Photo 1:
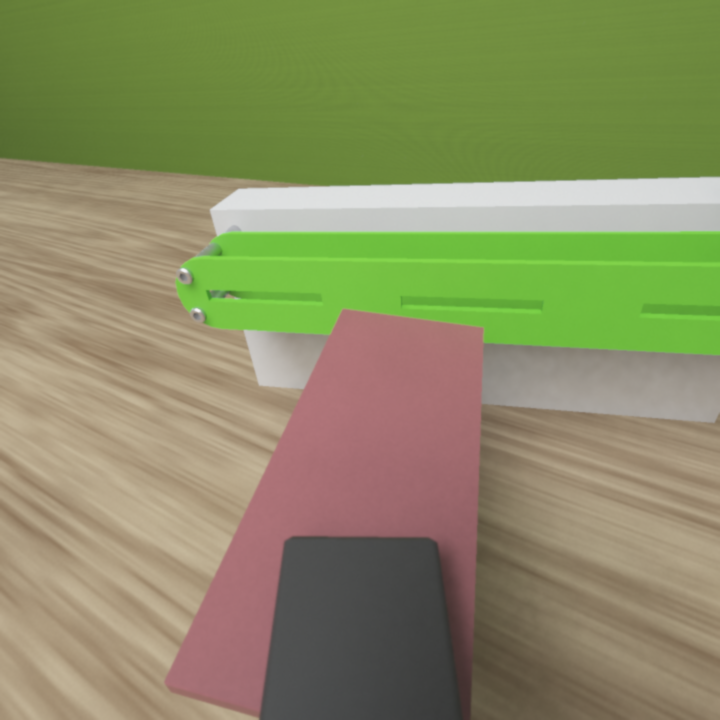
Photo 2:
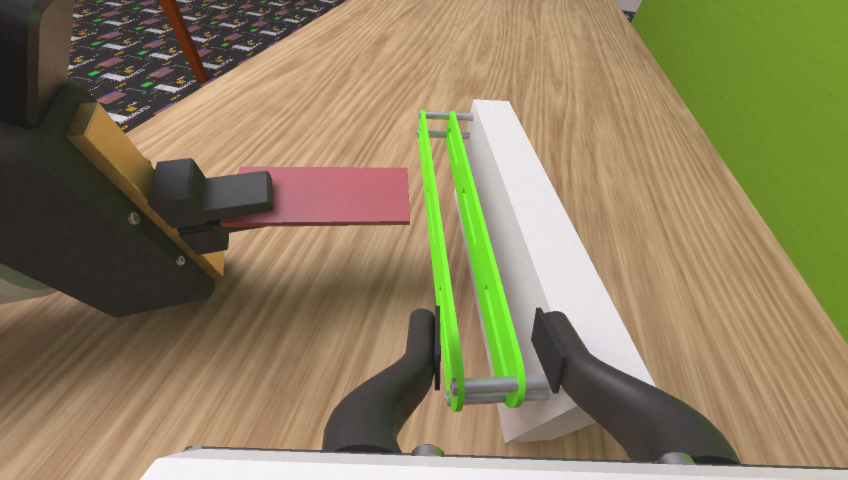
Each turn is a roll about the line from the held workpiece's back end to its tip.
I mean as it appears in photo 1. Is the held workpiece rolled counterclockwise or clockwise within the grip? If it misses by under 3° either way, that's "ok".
ok
